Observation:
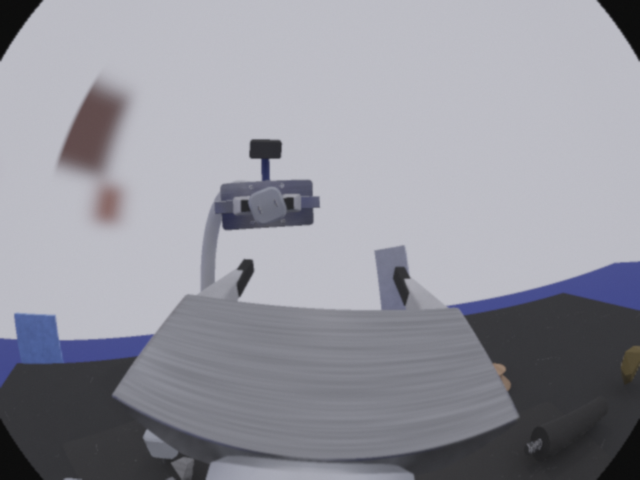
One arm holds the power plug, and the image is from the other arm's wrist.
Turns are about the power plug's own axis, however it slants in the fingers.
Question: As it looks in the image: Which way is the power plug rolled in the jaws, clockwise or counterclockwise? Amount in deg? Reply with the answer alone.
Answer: Counterclockwise, 19 deg

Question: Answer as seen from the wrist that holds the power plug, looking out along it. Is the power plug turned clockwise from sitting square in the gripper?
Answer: Yes

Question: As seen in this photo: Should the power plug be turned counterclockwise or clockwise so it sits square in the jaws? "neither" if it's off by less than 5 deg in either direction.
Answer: Clockwise

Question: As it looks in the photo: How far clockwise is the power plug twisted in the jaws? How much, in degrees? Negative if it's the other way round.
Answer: -19
